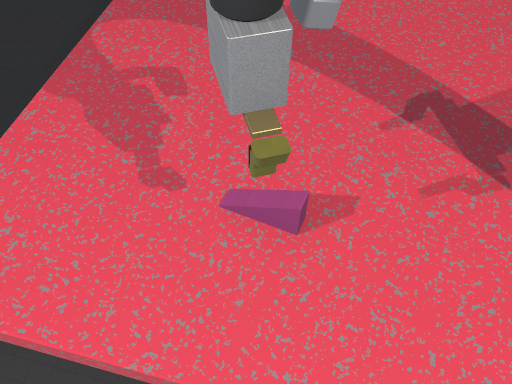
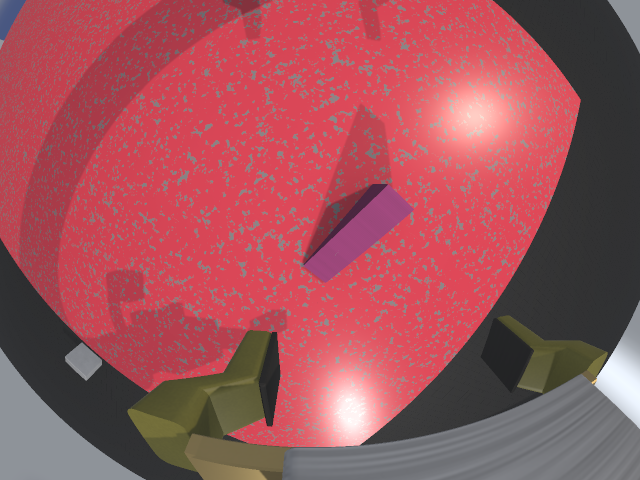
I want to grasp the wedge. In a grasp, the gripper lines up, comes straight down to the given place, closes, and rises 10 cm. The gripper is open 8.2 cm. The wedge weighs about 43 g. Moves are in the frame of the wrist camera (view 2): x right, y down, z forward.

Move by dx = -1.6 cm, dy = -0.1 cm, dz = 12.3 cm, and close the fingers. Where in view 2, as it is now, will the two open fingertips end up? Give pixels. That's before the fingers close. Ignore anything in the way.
(282, 287) and (381, 287)

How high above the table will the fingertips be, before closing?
0.7 cm

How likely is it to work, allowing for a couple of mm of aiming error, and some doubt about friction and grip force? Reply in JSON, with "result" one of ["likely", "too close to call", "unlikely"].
{"result": "unlikely"}
